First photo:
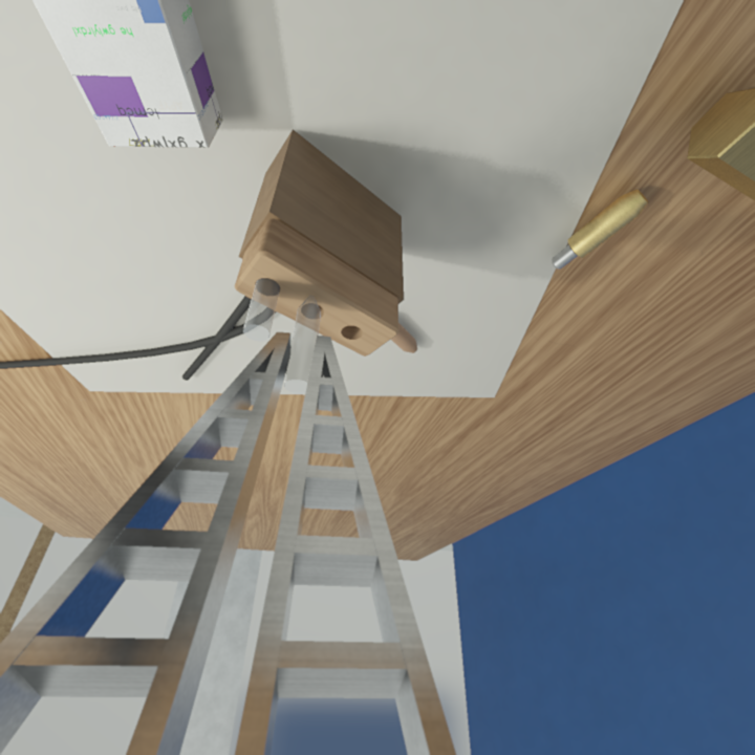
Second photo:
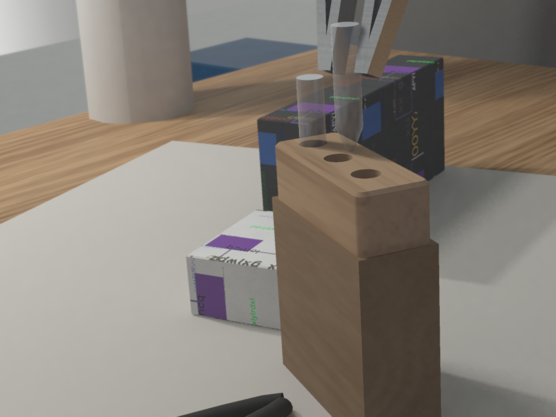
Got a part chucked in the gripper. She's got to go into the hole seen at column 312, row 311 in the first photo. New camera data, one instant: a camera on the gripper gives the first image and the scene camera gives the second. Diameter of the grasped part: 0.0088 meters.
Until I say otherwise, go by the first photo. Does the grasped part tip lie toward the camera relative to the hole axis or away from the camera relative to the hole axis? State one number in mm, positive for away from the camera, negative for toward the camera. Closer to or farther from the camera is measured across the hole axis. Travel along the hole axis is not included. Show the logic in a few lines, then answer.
The first photo: tip at (311, 297), hole at (312, 311)
The second photo: tip at (350, 150), hole at (338, 157)
Let g be the gap along the axis, d the offset away from the first photo's camera, and s the offset to the right in the first photo
s ≈ -1.2 mm
In the first photo it looks -5.2 mm out along the axis: 0.73 g + 0.68 d = -5.2
In the second photo it looks 2.1 mm out along the axis: 0.96 g - 0.22 d - 0.18 s = 2.1
Solving: g = 0.2 mm, d = -7.8 mm
Answer: -7.8
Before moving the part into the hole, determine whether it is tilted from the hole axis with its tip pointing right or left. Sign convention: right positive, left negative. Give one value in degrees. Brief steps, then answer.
Tip at (311, 297)
30 mm back along its center line: (301, 360)
If it were straight, that would be at (302, 360)
The difference has a component of 0.1 px left
At about 3.0 px/mm, that's 0.1 / 3.0 = 0.0 mm
Its back end leans asin(0.0 / 30) = 0° that way
Answer: 0
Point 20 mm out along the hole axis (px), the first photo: (306, 350)
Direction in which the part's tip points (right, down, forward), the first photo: [0.01, -0.83, 0.56]
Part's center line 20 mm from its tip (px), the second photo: (347, 90)
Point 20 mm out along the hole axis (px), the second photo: (335, 96)
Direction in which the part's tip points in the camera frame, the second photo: [0.06, 0.94, 0.33]
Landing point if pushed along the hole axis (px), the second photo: (350, 151)
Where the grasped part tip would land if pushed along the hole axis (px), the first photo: (311, 297)
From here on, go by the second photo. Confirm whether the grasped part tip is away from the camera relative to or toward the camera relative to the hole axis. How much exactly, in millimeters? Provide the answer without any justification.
Away, 6.8 mm
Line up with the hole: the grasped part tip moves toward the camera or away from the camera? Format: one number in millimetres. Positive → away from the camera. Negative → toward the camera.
-6.8
